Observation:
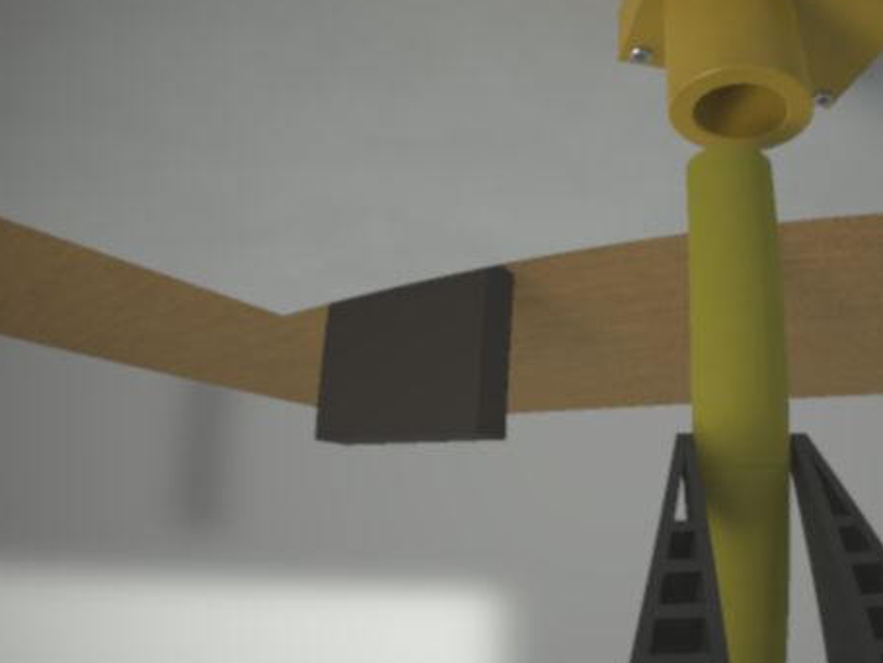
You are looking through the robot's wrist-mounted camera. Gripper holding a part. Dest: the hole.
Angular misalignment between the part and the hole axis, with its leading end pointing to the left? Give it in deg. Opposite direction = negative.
0
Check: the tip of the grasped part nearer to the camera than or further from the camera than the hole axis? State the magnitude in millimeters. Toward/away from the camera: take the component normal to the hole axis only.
1 mm further
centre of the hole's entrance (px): (741,114)
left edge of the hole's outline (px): (694,117)
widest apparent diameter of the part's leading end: 86 px
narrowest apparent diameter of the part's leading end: 45 px
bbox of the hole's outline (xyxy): [694, 85, 787, 140]
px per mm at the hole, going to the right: 4.4
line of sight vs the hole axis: 53°
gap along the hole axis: 14 mm
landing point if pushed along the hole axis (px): (724,117)
